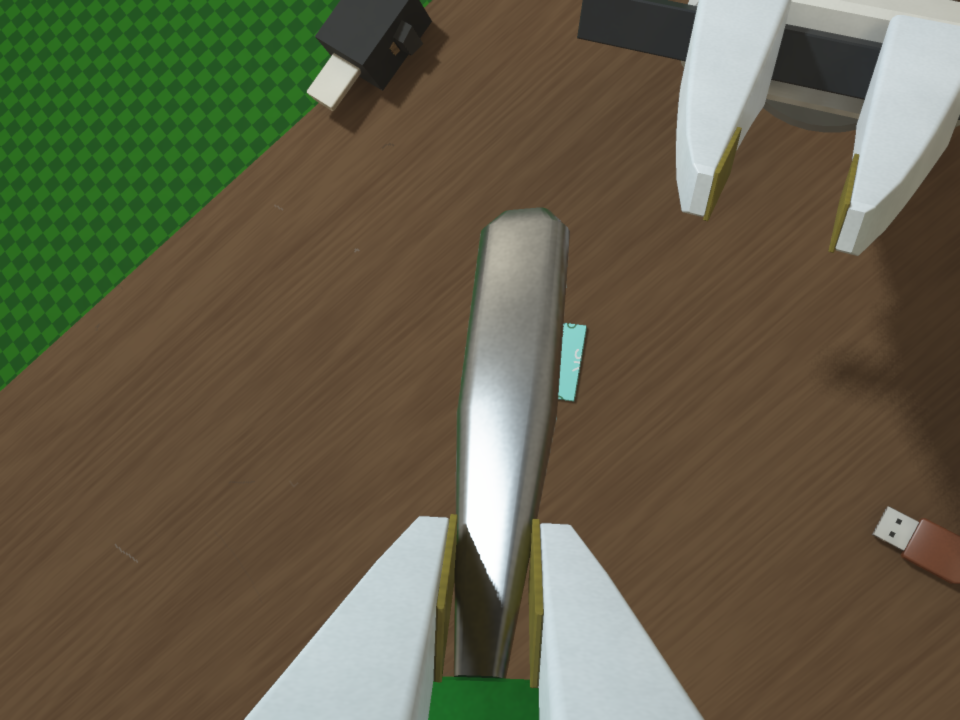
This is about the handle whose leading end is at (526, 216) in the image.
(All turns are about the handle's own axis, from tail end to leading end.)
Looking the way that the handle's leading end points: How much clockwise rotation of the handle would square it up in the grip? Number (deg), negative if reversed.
15
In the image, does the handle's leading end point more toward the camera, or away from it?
away
